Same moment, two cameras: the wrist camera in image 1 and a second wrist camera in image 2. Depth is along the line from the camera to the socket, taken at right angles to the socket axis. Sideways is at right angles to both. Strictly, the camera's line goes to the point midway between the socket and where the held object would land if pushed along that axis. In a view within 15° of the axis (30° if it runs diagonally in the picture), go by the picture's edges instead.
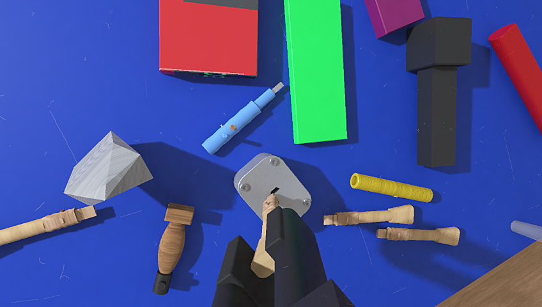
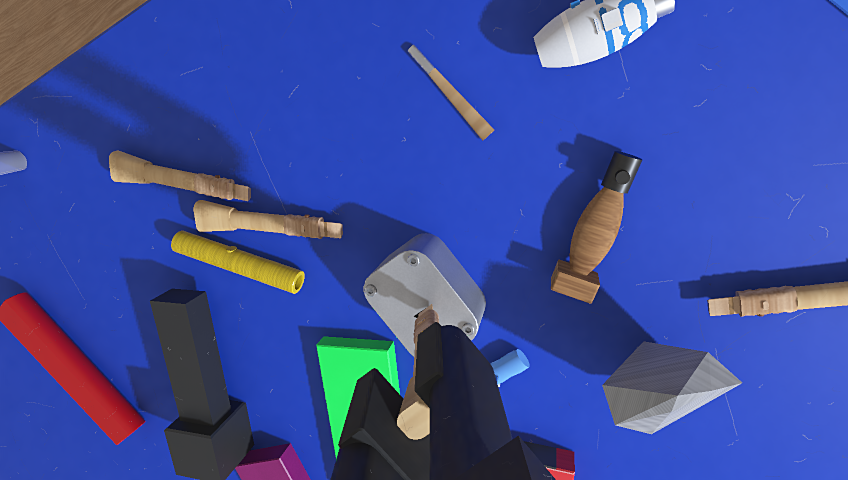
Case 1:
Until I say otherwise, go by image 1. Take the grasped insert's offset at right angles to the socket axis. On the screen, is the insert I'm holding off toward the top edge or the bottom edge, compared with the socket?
bottom
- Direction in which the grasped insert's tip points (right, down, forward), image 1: [0.01, -0.21, 0.98]
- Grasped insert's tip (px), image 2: [426, 310]
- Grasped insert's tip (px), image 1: [271, 196]

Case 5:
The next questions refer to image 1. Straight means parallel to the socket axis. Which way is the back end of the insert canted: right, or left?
It's canted left.

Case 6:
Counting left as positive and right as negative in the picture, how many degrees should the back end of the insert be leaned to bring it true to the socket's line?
-15°
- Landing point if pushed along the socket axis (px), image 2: [428, 308]
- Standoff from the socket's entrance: 2.0 mm
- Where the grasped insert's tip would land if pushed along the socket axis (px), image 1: [270, 195]
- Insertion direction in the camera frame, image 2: [0.26, -0.32, 0.91]
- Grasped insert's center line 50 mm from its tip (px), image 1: [270, 232]

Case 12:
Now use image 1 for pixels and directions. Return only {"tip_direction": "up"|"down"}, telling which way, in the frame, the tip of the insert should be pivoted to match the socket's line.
{"tip_direction": "down"}

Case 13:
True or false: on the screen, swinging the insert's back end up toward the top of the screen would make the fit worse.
False
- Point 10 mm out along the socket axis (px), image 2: [415, 325]
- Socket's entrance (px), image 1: [274, 191]

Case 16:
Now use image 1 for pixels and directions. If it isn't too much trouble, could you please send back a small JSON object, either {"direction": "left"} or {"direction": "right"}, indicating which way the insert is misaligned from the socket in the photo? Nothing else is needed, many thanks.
{"direction": "left"}

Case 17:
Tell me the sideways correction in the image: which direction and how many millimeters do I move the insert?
Right, 2.8 mm
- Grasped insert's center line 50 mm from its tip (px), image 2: [426, 368]
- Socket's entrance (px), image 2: [421, 314]

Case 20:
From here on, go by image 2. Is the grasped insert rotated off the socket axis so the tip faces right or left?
Left

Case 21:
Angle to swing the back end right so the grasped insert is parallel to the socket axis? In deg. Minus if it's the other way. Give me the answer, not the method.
-10
